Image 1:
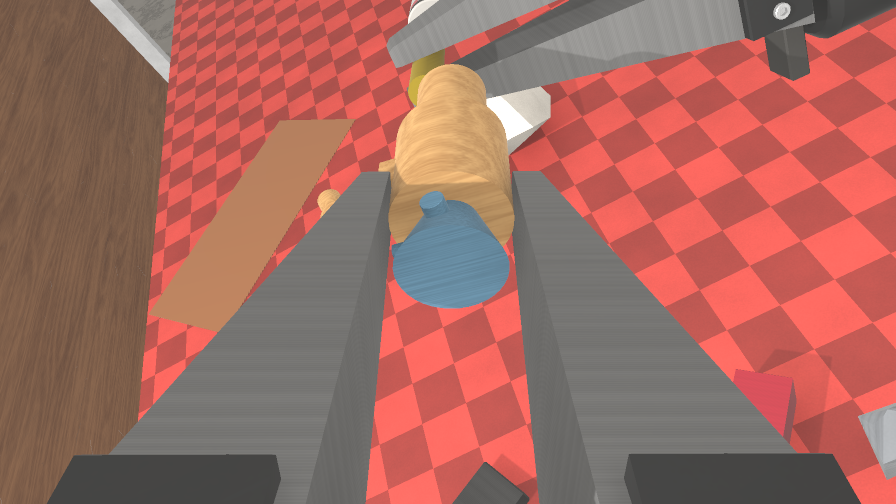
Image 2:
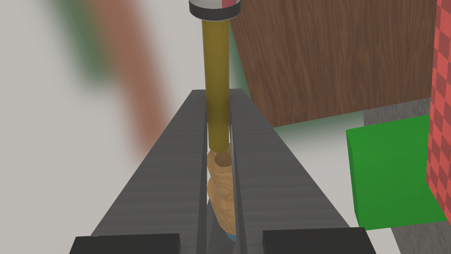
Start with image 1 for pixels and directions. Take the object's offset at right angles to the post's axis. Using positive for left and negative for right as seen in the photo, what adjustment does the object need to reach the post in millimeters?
+6.4 mm
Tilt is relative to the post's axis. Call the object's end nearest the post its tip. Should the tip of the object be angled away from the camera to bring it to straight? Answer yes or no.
yes
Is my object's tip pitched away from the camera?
No.
